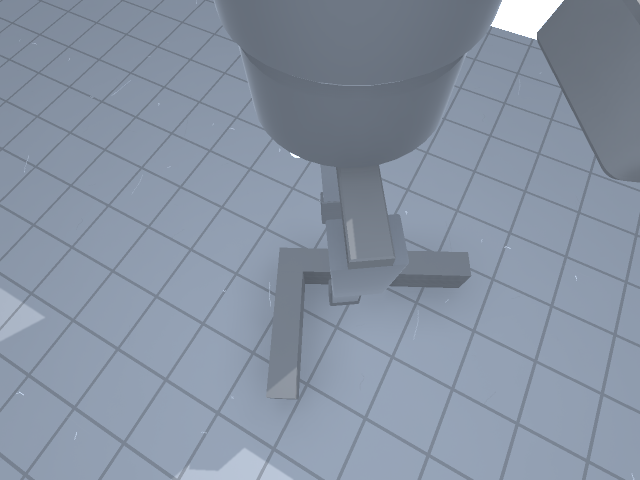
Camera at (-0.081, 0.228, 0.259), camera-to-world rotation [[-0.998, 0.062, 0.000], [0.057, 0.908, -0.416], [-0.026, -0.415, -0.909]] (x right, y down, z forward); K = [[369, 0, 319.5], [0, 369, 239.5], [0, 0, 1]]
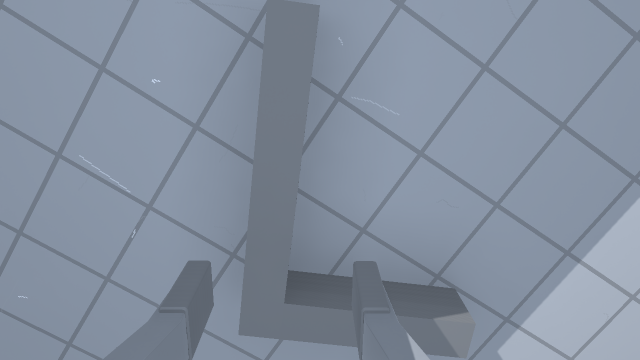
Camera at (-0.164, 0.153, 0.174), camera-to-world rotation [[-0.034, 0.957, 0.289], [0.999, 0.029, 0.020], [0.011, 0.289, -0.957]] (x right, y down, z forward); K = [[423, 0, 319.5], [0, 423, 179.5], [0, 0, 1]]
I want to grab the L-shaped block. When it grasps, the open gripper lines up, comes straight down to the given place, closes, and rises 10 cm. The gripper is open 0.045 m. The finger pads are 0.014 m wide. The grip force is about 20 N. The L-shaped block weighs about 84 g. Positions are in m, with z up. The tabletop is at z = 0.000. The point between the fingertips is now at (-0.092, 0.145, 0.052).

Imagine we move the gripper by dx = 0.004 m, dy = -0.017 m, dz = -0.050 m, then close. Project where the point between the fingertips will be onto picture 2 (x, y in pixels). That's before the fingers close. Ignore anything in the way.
(251, 230)

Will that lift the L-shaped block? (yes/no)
yes
